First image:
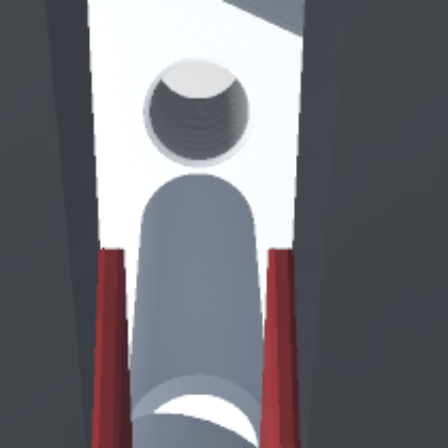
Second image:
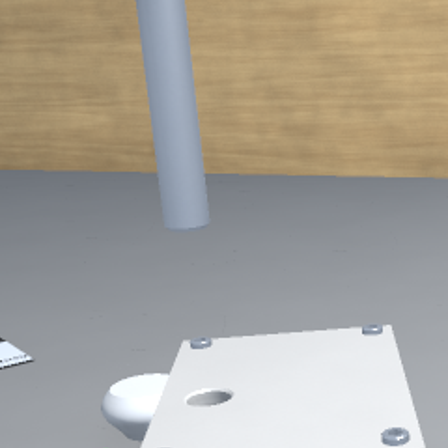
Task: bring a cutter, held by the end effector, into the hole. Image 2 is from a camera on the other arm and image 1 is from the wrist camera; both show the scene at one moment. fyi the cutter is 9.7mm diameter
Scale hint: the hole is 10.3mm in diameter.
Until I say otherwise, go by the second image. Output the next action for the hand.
It's lined up and straight, so slide it straight in.
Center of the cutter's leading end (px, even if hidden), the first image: [197, 225]
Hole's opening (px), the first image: [199, 112]
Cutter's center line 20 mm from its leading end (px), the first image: [197, 302]
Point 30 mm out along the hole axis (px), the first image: [200, 194]
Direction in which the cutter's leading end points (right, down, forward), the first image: [0.00, -0.43, 0.90]
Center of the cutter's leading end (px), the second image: [187, 228]
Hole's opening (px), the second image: [208, 396]
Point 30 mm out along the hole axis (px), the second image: [193, 271]
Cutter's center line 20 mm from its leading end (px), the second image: [176, 135]
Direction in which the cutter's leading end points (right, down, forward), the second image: [0.04, 0.95, 0.31]
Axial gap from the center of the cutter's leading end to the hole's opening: 39.7 mm
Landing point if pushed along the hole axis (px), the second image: [208, 397]
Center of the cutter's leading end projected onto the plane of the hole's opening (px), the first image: [196, 111]
